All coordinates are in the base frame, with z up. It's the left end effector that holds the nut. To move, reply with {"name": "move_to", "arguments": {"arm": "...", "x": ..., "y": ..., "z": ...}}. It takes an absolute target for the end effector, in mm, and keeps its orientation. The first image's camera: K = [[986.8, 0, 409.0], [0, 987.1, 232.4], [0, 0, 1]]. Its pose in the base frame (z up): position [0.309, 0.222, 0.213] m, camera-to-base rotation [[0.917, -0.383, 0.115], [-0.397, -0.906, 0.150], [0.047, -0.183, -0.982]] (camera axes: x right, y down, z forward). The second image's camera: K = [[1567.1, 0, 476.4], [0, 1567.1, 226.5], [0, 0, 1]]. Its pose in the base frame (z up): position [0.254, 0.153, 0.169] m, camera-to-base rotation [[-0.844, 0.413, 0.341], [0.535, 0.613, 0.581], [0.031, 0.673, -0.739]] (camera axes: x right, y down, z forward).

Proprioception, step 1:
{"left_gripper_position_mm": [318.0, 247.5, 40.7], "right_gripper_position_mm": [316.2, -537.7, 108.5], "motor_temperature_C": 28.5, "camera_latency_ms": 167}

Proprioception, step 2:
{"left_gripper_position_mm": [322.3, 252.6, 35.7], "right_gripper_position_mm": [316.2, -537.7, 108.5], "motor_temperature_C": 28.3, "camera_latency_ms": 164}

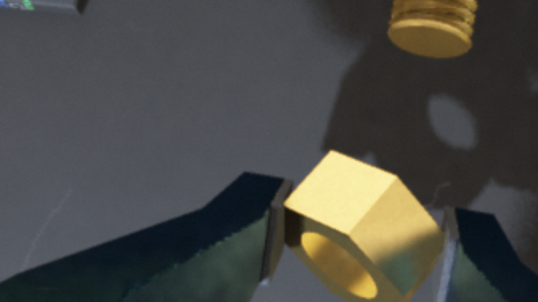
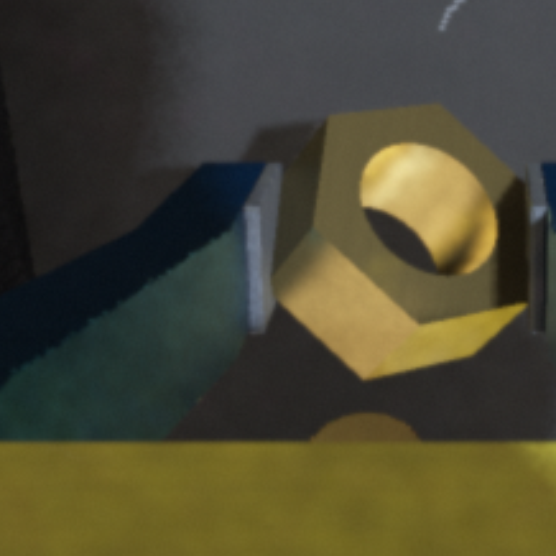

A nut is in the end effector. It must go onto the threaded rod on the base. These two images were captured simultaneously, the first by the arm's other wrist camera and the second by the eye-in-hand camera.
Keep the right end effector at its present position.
{"name": "move_to", "arguments": {"arm": "right", "x": 316.2, "y": -537.7, "z": 108.5}}
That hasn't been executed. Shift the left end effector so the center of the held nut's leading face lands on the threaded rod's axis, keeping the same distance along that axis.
{"name": "move_to", "arguments": {"arm": "left", "x": 324.7, "y": 251.1, "z": 36.6}}
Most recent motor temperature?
28.3 C
